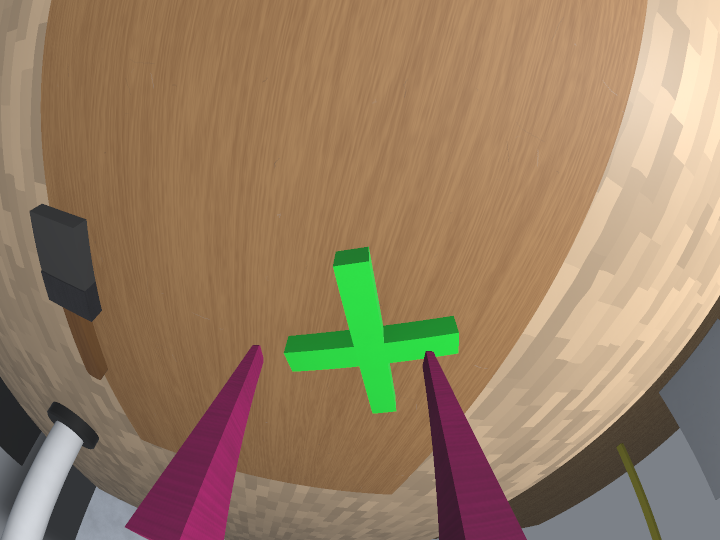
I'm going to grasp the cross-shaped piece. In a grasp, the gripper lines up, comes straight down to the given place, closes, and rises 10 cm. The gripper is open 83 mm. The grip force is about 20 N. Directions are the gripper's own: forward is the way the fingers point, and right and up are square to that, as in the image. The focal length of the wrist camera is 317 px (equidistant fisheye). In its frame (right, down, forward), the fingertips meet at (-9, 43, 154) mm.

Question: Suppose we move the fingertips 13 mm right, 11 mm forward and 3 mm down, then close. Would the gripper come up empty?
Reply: Yes.

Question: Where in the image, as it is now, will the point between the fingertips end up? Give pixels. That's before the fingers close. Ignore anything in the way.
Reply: (366, 346)

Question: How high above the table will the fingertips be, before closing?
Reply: 5 mm

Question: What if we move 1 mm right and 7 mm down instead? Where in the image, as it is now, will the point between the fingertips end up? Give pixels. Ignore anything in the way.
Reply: (343, 365)

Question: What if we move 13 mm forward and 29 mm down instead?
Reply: (344, 374)
